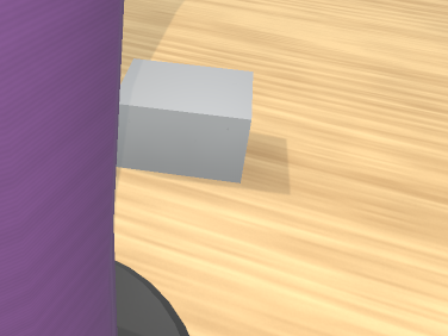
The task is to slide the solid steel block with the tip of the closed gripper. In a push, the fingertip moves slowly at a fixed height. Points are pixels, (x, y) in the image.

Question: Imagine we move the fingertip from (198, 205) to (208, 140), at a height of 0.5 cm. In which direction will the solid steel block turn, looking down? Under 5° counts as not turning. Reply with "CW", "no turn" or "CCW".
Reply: CCW

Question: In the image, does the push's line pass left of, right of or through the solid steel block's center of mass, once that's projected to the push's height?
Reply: Right of it

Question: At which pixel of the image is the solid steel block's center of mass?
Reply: (185, 118)

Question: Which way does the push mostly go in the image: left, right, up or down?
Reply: up
